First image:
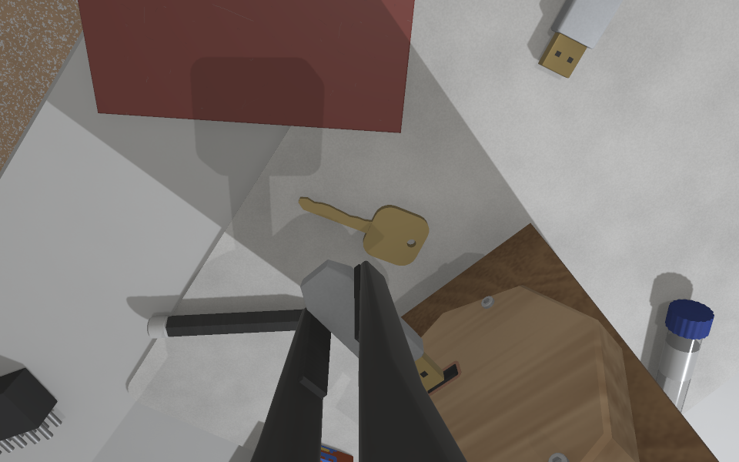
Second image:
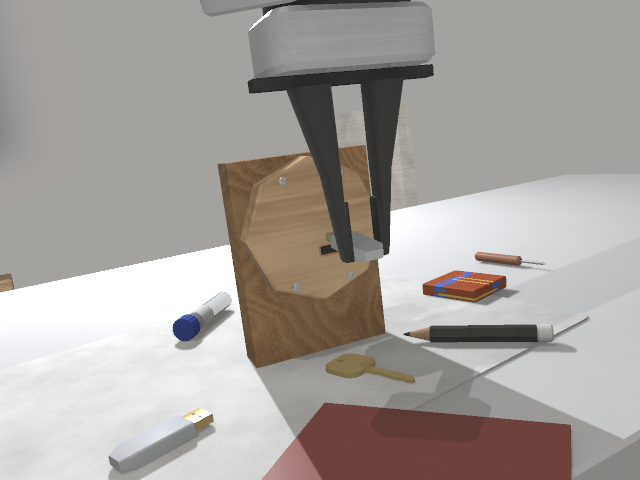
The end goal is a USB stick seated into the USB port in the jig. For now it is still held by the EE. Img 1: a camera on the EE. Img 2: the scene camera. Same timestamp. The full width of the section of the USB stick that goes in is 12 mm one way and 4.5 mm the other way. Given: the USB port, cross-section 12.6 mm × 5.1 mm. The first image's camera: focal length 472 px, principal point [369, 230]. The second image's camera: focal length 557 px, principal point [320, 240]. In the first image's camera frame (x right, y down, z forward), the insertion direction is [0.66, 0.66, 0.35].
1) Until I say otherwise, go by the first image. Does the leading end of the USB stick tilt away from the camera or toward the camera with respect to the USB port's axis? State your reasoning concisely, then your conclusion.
Leading end at [428, 385]
50 mm back along its center line: [315, 274]
If it were straight, that would be at [312, 283]
The difference has a component of 4.8 px away from the camera
At about 1.24 px/mm, that's 4.8 / 1.24 = 3.9 mm
Its back end leans asin(3.9 / 50) = 4° that way, so its leading end points toward the camera
Answer: Toward

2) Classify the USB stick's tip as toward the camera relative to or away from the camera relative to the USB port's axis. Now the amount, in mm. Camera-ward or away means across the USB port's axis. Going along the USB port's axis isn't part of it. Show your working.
The first image: leading end at [428, 385], USB port at [441, 378]
The second image: leading end at [334, 235], USB port at [330, 248]
Let g be the gap along the axis, d the offset away from the first image's camera, and s the offset downward in the first image
s ≈ 4.4 mm
In the first image it looks 1.8 mm out along the axis: 0.78 g + 0.62 d - 0.01 s = 1.8
In the second image it looks -8.6 mm across the axis (down is positive): 0.59 d - 0.81 s = -8.6
Solving: g = 9.1 mm, d = -8.5 mm
Answer: Toward, 8.5 mm

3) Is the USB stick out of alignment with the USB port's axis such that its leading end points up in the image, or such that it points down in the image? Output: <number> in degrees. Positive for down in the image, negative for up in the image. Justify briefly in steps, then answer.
Leading end at [428, 385]
50 mm back along its center line: [315, 274]
If it were straight, that would be at [312, 283]
The difference has a component of 8.9 px up in the image
At about 3.72 px/mm, that's 8.9 / 3.72 = 2.4 mm
Its back end leans asin(2.4 / 50) = 3° that way, so its leading end points down in the image
Answer: 3

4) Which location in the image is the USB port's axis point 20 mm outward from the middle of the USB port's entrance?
[403, 343]

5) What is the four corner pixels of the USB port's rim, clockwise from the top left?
[425, 382], [455, 363], [458, 374], [428, 394]

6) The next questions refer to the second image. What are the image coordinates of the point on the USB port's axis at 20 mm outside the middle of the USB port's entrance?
[344, 253]

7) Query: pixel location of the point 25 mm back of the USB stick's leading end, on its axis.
[353, 244]

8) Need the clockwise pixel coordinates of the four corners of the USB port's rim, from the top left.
[320, 246], [339, 243], [340, 251], [321, 255]

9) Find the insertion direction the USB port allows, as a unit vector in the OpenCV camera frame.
[-0.38, -0.12, 0.92]

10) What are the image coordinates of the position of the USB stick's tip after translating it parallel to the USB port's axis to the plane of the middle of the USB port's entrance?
[328, 233]

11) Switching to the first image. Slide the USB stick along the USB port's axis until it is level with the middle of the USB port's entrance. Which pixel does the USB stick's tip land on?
[447, 401]

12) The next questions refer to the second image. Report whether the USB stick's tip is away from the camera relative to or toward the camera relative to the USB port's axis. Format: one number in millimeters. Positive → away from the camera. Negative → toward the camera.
-4.3

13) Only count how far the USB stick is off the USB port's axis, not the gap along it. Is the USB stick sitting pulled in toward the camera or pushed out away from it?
Pulled in toward the camera, 4.3 mm.

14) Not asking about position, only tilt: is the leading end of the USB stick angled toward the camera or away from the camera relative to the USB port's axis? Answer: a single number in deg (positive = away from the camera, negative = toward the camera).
-2
